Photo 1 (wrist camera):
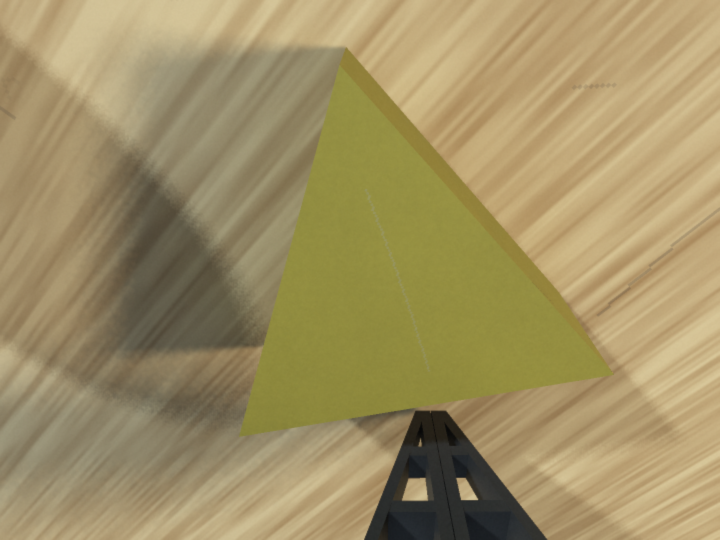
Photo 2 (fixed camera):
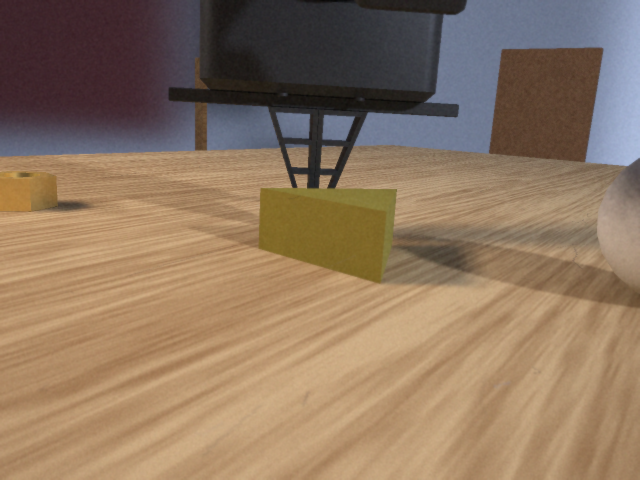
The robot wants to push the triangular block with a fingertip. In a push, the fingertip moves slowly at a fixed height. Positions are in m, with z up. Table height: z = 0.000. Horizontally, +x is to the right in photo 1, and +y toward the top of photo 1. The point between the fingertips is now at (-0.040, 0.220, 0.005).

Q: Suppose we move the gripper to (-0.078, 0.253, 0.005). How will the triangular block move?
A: It slides, and turns clockwise by about 35° (seen from above).

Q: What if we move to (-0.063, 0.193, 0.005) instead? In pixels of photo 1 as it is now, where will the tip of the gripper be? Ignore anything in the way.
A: (332, 497)

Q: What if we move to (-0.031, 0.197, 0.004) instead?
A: (459, 485)
